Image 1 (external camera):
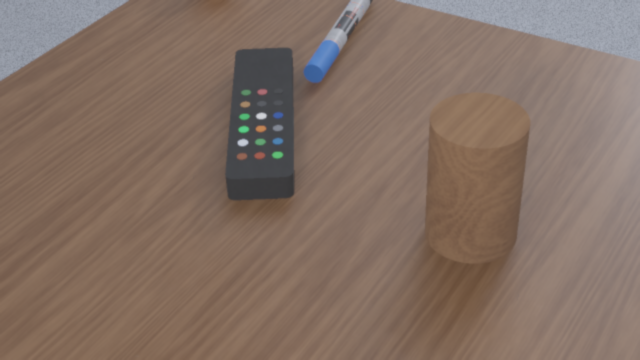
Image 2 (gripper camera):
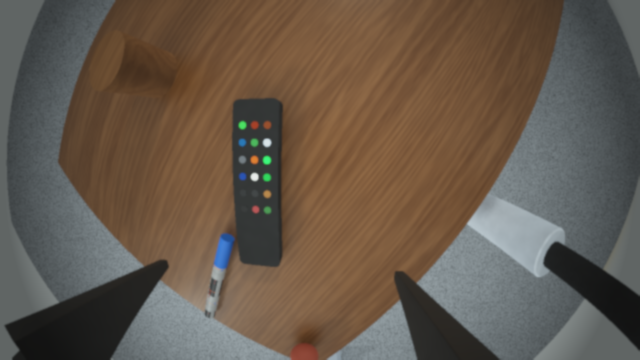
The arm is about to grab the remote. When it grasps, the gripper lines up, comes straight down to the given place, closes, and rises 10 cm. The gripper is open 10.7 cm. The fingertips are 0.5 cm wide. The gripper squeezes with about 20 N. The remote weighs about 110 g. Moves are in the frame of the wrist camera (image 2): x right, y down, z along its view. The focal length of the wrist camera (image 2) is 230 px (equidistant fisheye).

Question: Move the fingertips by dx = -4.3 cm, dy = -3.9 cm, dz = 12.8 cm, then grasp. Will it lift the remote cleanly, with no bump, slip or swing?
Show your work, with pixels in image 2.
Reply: Open fingertips: [206, 181] and [308, 181]
Their height above the table: 1.0 cm
Way in: clear.
The fingers overlap it by 0.8 cm from their tips.
Width at the pads: 4.4 cm
Once gripped, the pads press on it head-on.
Weight: about 110 g
Center of mass: [257, 187], 0.6 cm horizontally from the middle of where it's gripped
The pads can hold that.
Answer: Yes
